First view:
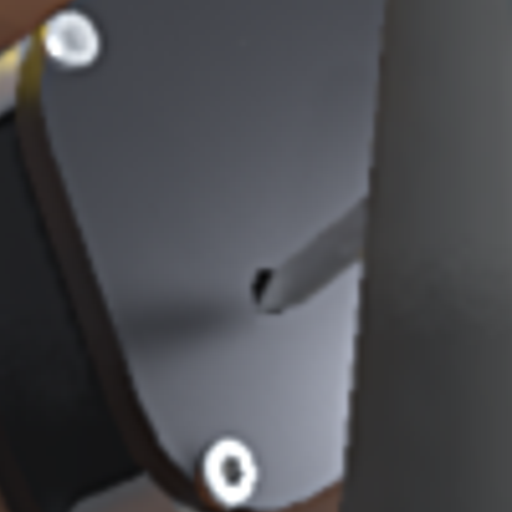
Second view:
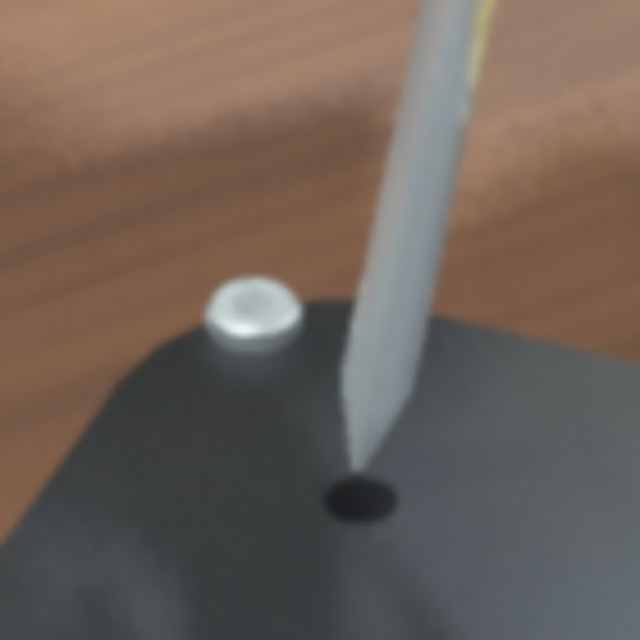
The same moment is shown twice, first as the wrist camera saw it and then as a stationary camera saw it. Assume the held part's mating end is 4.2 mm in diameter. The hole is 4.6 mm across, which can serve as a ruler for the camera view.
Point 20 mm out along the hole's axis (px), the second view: (362, 225)
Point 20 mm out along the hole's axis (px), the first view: (410, 224)

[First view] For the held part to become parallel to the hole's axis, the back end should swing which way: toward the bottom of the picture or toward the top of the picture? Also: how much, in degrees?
Down, 9°

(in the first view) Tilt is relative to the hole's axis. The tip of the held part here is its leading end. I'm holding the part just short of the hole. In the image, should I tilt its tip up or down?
Up
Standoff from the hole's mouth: 0.2 mm
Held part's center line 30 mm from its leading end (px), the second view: (449, 47)
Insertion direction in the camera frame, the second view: [-0.03, 0.71, 0.71]
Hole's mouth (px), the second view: (360, 500)

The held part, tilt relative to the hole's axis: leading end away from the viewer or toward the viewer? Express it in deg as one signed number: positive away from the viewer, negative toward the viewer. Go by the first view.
5

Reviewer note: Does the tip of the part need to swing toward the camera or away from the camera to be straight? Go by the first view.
The tip needs to swing 5° toward the camera.
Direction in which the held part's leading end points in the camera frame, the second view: [-0.20, 0.72, 0.67]
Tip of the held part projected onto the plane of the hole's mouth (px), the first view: (256, 312)
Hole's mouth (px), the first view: (269, 291)
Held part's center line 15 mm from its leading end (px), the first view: (342, 244)
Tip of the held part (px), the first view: (257, 311)
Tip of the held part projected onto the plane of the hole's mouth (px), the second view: (357, 470)
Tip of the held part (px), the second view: (357, 468)

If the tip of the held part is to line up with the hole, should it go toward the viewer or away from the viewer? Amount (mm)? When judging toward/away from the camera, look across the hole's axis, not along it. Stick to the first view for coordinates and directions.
Away, 2.6 mm
